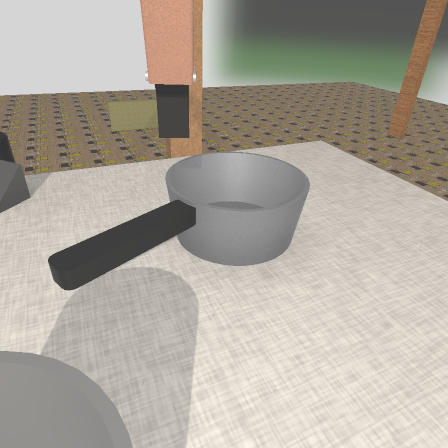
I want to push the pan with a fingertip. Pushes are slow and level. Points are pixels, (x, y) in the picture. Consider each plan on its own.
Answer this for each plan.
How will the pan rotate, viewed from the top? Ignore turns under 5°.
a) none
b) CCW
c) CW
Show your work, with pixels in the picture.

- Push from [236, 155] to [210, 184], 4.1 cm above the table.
Center of mass: [230, 213]
Looking along the push, its line passes 2.5 cm right of the center of mass.
Pushing on the right turns it counterclockwise.
Answer: b

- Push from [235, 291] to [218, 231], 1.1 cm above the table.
Center of mass: [230, 213]
Looking along the push, its line passes 1.3 cm left of the center of mass.
Pushing on the left turns it clockwise.
Answer: c

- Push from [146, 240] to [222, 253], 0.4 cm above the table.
Center of mass: [230, 213]
Looking along the push, its line passes 4.0 cm right of the center of mass.
Pushing on the right turns it counterclockwise.
Answer: b
